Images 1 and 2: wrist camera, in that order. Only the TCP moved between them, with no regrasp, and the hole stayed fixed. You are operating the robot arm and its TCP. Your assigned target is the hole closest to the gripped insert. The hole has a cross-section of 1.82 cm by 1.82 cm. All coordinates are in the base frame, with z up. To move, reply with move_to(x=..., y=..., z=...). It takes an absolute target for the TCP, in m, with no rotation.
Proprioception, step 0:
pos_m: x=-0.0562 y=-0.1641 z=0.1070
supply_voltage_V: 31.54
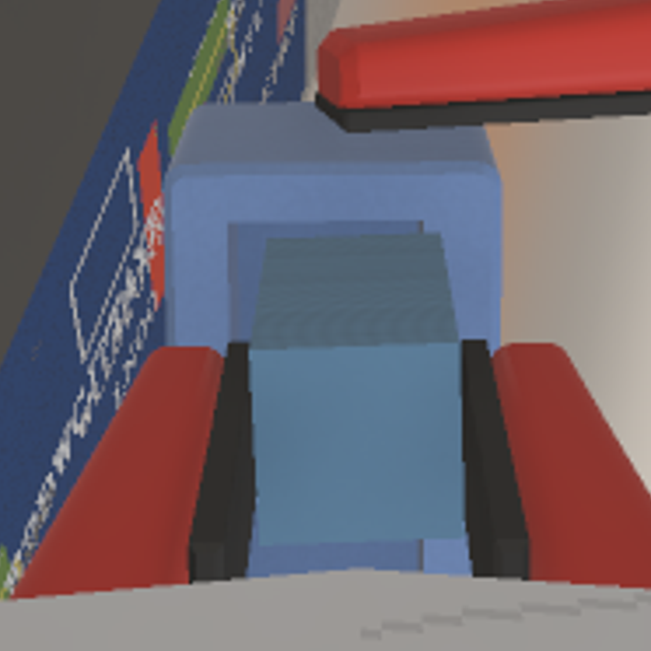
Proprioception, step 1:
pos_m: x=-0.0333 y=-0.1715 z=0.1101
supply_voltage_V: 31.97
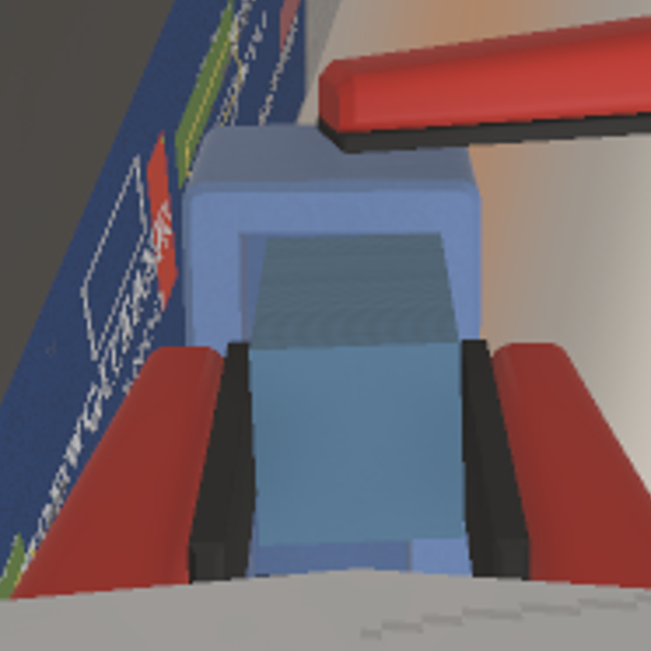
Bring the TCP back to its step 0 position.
move_to(x=-0.0562, y=-0.1641, z=0.1070)

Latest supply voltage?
31.97 V
